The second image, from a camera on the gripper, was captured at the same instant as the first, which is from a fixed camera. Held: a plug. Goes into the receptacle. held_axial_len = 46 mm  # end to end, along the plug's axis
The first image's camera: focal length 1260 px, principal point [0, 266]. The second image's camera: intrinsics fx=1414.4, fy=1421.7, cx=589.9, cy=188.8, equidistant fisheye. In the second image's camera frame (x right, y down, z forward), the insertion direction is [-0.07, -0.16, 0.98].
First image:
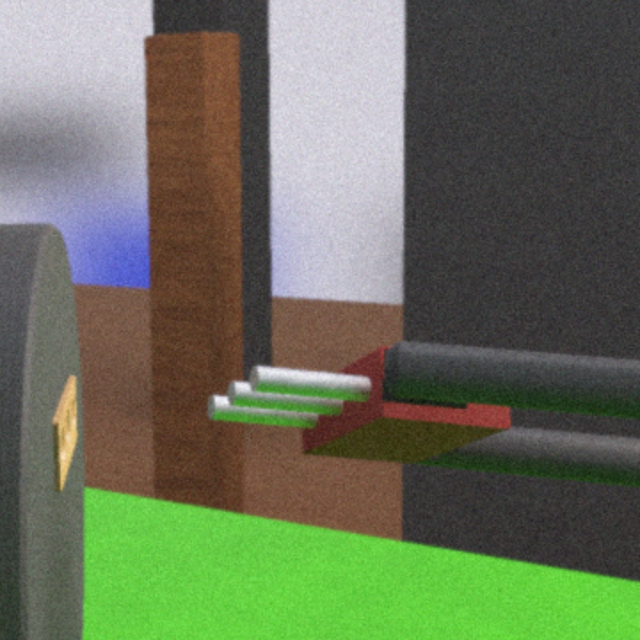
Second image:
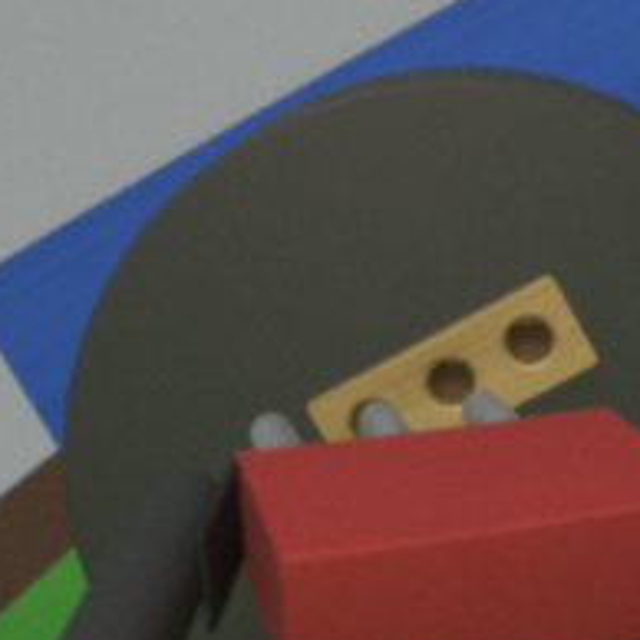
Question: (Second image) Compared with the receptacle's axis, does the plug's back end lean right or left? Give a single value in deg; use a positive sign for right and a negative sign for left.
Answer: 17
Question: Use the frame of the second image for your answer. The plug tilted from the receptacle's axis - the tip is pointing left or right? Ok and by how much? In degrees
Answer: 17 degrees left
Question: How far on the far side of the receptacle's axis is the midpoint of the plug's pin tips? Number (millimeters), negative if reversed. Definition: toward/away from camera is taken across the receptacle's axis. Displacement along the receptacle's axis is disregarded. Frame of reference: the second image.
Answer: -4.1
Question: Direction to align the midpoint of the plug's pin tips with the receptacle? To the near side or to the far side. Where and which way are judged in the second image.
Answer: far side
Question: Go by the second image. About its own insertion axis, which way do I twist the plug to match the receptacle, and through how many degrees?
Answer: Counterclockwise, through 27 degrees.
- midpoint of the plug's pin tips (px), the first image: [231, 393]
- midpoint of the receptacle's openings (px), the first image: [68, 430]
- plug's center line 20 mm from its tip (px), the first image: [331, 403]
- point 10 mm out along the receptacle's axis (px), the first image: [119, 430]
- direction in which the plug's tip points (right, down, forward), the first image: [-0.99, -0.10, -0.14]
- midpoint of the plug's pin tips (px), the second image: [378, 421]
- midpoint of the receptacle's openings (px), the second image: [451, 384]
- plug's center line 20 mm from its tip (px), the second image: [425, 486]
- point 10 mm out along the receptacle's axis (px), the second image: [449, 407]
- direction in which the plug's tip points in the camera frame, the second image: [-0.37, -0.17, 0.91]
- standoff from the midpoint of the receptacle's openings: 31.7 mm
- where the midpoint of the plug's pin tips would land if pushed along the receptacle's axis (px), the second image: [395, 345]
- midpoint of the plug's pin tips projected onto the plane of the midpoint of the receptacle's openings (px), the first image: [65, 394]
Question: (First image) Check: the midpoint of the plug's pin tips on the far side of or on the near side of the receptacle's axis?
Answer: near side
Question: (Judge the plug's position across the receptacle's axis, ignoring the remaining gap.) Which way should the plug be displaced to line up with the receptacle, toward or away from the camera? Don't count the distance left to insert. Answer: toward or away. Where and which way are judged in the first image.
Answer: away
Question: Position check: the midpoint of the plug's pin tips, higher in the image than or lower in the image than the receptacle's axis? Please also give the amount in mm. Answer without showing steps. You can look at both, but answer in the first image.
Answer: 7.0 mm higher
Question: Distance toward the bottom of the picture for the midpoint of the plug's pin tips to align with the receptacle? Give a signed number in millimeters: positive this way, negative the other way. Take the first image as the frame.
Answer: 7.0
